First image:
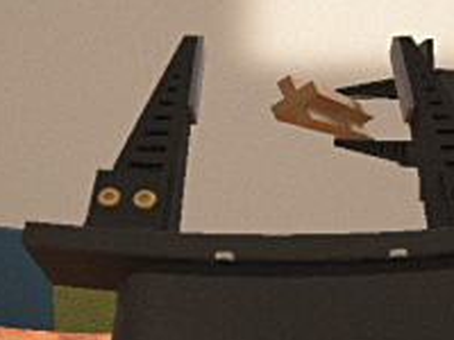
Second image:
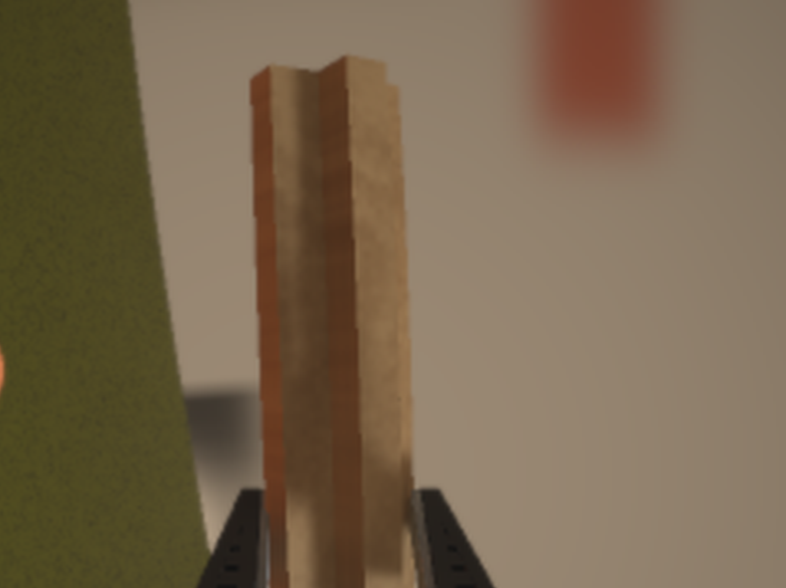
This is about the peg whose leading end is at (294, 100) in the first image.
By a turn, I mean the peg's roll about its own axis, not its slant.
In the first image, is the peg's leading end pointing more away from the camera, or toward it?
Toward

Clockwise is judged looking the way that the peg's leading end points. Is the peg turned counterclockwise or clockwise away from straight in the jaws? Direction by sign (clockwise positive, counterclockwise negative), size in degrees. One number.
29

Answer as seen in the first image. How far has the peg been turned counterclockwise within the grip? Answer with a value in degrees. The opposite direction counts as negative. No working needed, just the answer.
29

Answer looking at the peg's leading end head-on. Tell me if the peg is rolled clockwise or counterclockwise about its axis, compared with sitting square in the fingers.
Counterclockwise
